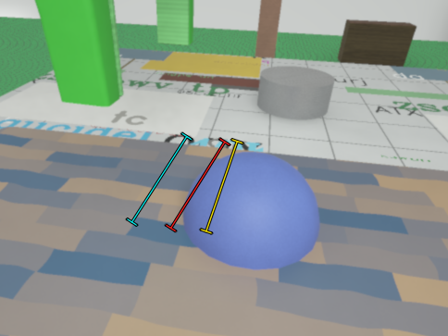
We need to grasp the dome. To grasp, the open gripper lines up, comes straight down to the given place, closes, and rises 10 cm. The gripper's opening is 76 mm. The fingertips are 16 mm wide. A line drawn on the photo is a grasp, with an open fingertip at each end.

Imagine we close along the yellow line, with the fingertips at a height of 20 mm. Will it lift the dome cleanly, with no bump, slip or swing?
No.
